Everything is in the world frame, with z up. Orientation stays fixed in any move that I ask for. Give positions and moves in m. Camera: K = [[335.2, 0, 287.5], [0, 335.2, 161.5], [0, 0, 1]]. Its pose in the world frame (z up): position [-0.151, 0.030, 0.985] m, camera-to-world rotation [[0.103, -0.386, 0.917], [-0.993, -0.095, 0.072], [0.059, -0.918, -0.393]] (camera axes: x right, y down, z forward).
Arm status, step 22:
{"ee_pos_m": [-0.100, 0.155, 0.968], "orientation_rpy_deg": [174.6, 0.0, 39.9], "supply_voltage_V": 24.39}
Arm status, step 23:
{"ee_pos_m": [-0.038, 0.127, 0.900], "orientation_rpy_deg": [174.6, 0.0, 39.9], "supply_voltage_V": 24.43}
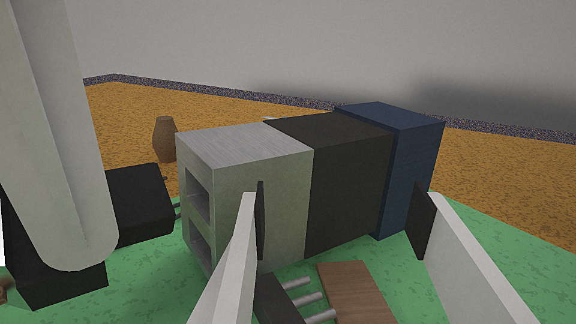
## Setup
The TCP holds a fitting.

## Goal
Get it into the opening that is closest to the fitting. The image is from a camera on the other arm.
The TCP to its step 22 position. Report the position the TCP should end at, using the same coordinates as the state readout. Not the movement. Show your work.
Now at [-0.038, 0.127, 0.900]
Move by [-0.062, 0.028, 0.068]
x: -0.038 - 0.062 = -0.100
y: 0.127 + 0.028 = 0.155
z: 0.900 + 0.068 = 0.968
Answer: [-0.100, 0.155, 0.968]
